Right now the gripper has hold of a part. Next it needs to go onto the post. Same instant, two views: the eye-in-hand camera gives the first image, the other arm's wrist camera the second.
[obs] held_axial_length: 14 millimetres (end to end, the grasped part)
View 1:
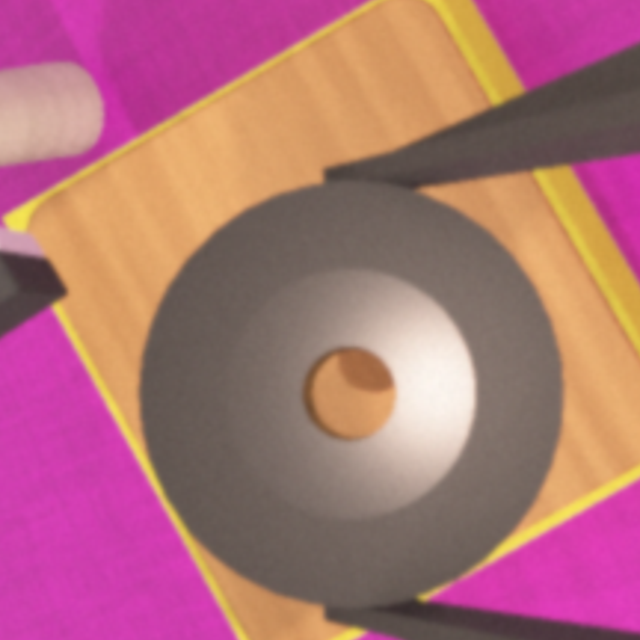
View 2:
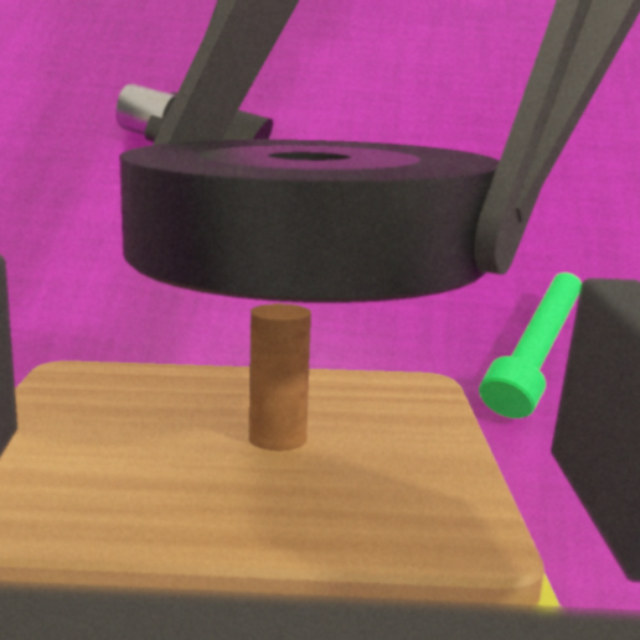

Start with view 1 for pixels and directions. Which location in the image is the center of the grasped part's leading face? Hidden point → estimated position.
(356, 393)
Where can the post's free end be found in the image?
(371, 358)
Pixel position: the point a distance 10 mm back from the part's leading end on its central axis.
(351, 393)
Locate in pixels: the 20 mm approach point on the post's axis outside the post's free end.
(363, 354)
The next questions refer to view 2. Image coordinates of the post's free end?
(280, 311)
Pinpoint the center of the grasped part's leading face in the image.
(305, 257)
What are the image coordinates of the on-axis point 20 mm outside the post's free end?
(284, 176)
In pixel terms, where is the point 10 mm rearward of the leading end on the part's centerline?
(308, 186)
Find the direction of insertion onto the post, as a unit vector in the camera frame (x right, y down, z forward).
[-0.01, 0.94, 0.33]
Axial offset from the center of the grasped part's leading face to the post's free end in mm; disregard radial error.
9 mm
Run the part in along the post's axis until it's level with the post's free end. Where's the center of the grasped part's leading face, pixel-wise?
(303, 318)
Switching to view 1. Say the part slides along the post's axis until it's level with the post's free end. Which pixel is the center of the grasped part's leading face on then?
(360, 393)
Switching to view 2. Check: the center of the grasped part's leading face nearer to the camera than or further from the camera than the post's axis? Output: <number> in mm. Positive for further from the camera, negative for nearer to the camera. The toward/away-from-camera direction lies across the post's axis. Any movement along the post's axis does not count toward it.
-4
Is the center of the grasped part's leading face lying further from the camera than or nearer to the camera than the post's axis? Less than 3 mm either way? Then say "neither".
nearer
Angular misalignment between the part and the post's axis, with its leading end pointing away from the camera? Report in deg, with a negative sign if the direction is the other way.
0.0
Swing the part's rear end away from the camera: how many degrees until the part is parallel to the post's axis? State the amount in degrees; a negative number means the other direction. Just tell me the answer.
0.0
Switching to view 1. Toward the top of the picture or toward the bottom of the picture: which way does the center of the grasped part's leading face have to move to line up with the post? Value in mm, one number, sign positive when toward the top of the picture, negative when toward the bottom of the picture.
5
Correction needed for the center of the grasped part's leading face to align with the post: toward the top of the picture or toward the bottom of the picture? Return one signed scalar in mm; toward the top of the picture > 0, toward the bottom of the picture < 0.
5
